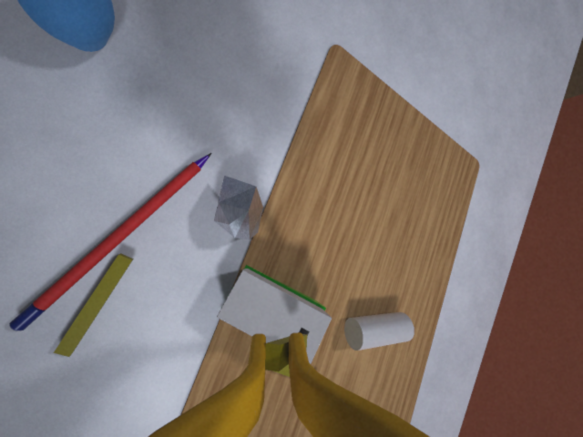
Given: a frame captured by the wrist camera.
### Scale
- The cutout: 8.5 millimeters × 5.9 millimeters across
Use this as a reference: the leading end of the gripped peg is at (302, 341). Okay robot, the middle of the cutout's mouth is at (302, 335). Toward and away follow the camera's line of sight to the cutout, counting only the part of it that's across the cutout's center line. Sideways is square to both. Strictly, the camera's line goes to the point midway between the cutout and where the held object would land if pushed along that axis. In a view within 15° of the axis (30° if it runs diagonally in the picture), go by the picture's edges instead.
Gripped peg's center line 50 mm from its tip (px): (280, 353)
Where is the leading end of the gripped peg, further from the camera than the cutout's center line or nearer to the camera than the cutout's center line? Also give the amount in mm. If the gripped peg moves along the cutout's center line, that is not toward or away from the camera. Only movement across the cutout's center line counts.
Nearer, 1.5 mm
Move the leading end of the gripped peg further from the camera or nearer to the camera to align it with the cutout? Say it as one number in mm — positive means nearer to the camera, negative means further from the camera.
-1.5
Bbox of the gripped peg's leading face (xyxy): [296, 333, 307, 350]
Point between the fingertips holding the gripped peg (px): (277, 348)
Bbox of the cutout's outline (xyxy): [295, 327, 309, 344]
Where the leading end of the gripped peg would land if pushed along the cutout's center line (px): (299, 334)
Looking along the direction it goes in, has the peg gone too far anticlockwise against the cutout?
Yes
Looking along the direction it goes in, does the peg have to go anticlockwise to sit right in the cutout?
No
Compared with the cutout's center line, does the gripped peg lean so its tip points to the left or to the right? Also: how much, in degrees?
Right, 11°
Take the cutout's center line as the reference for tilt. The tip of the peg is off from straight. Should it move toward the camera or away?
toward
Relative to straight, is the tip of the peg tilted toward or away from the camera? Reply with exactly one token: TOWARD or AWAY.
AWAY
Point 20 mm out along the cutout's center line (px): (306, 346)
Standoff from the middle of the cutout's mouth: 14.4 mm
